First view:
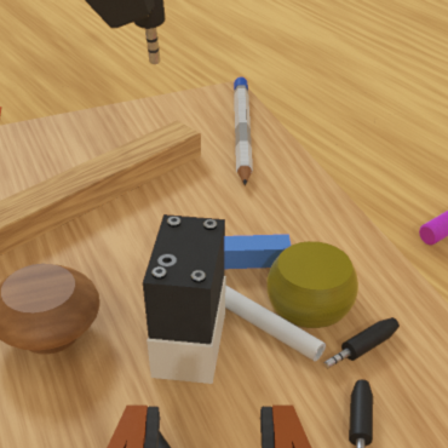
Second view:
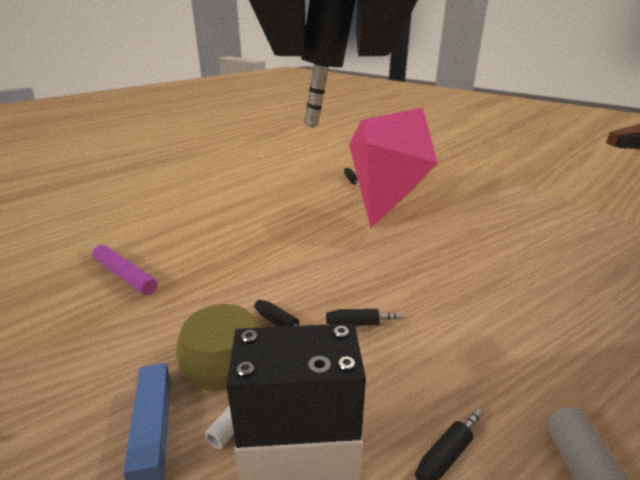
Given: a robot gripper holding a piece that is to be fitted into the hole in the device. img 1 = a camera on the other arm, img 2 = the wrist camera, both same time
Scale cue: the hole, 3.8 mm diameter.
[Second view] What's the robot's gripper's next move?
Swing the piece's top 10° left, pivoting on its tip. Shift the piece 2 mm right. Then guide it straight in.
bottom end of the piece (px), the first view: (155, 62)
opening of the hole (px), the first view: (167, 260)
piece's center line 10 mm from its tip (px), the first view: (151, 32)
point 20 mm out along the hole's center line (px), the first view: (164, 218)
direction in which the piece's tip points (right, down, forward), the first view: [0.03, 0.54, 0.84]
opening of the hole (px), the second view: (319, 364)
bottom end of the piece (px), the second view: (310, 125)
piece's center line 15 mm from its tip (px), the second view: (322, 57)
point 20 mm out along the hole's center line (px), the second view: (319, 316)
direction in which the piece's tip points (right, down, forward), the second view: [-0.18, 0.86, 0.48]
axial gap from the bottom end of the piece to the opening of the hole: 77 mm
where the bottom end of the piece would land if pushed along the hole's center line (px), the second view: (313, 364)
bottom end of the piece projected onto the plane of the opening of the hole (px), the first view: (168, 257)
